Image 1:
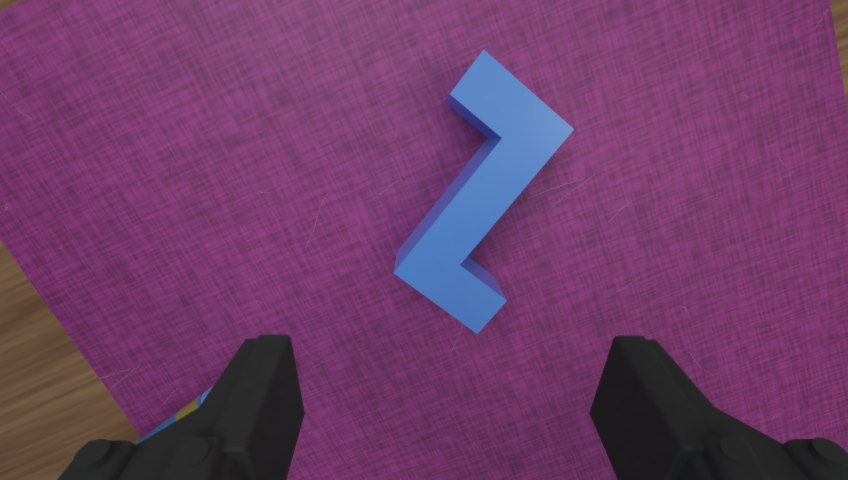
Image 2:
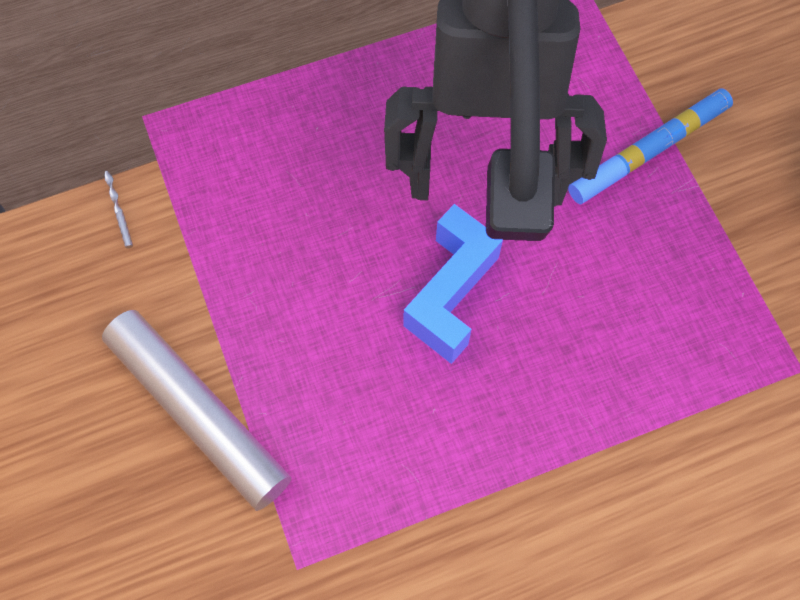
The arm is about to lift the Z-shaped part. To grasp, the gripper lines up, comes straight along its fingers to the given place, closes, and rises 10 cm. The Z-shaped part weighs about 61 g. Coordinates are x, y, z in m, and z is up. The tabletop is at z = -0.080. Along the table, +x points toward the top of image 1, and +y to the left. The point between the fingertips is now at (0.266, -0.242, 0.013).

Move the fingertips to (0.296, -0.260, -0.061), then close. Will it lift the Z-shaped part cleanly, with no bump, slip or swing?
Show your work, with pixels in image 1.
Open fingertips: (391, 198) and (571, 199)
Their height above the table: 0.019 m
Way in: clear.
The fingers overlap it by 0.013 m from their tips.
Width at the pads: 0.040 m
Once gripped, the pads press on it head-on.
Weight: about 61 g
Center of mass: (474, 198)
The pads can hold that.
Answer: Yes
